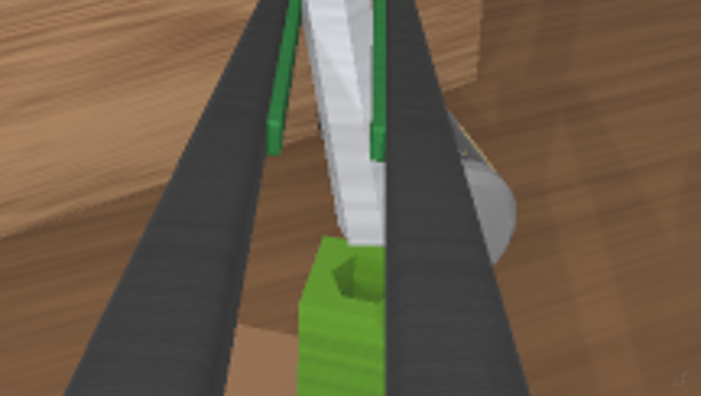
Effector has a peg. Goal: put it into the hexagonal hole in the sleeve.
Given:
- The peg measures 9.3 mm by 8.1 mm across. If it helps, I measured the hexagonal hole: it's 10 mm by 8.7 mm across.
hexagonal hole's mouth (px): (366, 278)
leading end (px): (372, 225)
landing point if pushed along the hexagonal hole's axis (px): (369, 291)
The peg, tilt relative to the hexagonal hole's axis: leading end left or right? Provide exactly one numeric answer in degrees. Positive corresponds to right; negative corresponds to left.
+10.7
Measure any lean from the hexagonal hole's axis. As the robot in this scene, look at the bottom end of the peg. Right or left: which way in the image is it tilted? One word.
right
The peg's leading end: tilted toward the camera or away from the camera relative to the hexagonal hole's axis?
toward
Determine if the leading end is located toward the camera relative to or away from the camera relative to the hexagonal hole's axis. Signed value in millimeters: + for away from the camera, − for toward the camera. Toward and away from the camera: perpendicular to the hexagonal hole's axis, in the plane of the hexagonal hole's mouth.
-2.5
